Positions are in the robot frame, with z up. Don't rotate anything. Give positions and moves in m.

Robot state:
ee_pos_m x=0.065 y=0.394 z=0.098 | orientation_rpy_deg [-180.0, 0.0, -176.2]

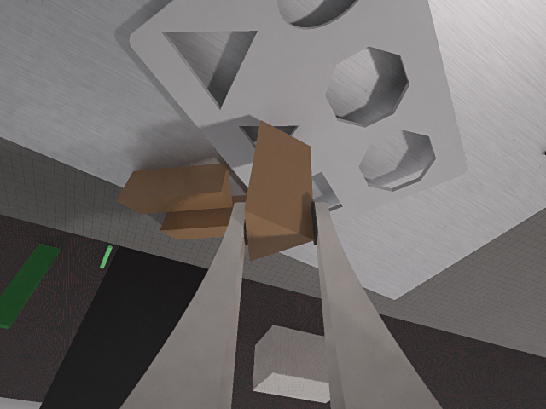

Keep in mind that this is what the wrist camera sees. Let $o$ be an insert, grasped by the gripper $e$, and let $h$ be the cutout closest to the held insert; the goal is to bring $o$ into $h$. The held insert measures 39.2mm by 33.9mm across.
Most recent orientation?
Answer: [-180.0, 0.0, -176.2]
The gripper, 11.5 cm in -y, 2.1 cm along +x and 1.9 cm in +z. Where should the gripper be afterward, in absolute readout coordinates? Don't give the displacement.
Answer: x=0.086 y=0.279 z=0.117
